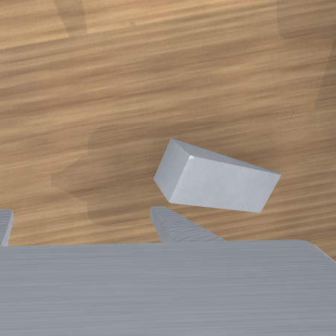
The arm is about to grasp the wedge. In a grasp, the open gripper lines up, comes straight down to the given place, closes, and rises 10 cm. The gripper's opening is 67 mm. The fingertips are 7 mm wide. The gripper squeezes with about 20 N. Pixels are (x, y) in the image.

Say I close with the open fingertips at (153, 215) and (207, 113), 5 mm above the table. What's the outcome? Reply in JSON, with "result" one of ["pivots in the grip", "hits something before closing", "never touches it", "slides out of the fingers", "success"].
{"result": "success"}
